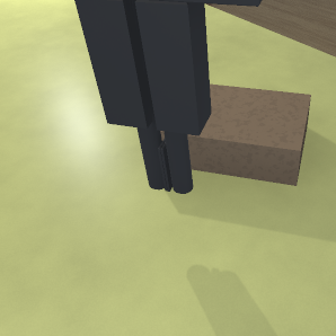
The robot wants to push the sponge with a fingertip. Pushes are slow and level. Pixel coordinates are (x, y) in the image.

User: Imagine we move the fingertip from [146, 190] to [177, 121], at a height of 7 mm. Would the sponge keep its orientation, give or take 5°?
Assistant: No.

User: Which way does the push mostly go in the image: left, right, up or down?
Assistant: up
